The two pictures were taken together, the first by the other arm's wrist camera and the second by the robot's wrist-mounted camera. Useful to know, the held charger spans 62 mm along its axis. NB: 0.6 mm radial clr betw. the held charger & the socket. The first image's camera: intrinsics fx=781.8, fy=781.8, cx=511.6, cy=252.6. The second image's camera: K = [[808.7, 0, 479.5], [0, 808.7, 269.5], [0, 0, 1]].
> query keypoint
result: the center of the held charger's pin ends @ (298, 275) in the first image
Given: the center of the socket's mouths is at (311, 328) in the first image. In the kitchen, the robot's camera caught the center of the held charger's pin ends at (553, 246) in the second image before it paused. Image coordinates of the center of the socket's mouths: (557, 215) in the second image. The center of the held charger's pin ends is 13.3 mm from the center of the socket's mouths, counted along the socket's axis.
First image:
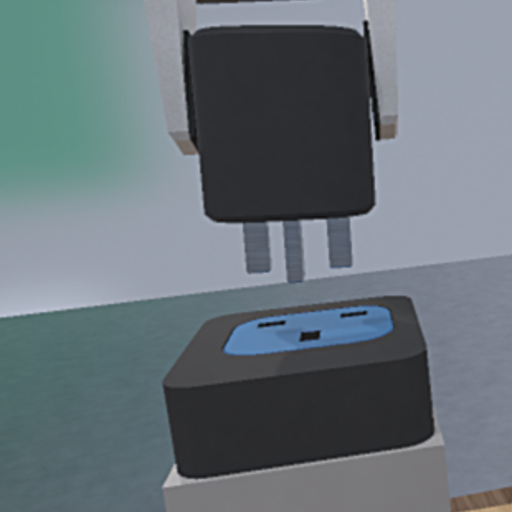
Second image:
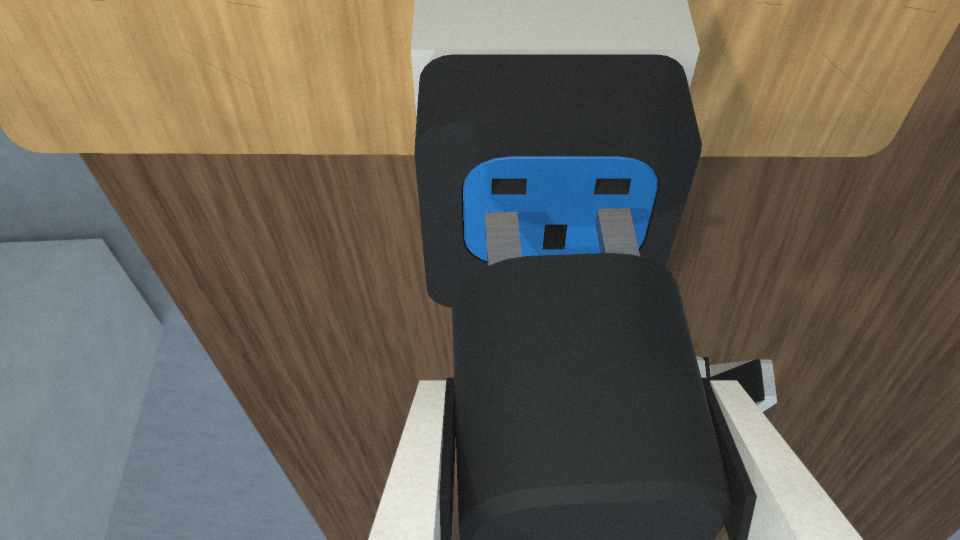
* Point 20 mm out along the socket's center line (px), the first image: (302, 253)
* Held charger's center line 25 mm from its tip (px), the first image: (291, 181)
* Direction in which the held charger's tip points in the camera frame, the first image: [0.03, 0.99, 0.15]
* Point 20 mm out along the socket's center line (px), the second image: (562, 289)
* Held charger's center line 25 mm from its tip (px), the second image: (566, 348)
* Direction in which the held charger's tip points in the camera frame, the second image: [-0.05, -0.78, 0.62]
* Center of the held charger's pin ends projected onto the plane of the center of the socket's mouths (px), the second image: (549, 198)
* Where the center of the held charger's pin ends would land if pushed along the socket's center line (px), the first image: (304, 323)
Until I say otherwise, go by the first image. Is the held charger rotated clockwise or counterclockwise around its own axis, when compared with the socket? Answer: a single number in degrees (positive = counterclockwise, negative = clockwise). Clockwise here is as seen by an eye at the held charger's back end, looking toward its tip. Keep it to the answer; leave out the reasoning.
0
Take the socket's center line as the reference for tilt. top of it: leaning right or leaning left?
right
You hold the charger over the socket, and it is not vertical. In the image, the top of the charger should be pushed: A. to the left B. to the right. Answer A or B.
A
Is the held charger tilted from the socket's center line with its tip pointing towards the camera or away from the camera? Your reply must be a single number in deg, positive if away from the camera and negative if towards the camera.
-1
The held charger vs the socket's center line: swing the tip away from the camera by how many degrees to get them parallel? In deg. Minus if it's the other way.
1
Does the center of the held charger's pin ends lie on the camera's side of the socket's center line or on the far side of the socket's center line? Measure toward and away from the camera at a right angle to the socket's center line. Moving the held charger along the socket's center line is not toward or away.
Far side
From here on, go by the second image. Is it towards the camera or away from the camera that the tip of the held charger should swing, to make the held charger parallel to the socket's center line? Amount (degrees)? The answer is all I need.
1° towards
